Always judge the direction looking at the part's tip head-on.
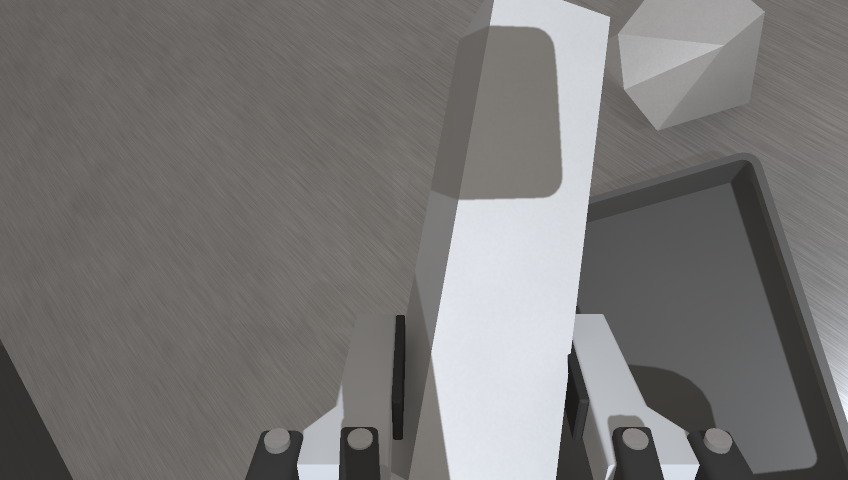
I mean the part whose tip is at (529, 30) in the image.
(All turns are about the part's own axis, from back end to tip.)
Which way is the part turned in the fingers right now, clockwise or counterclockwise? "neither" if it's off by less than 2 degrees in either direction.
counterclockwise
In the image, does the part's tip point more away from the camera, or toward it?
away
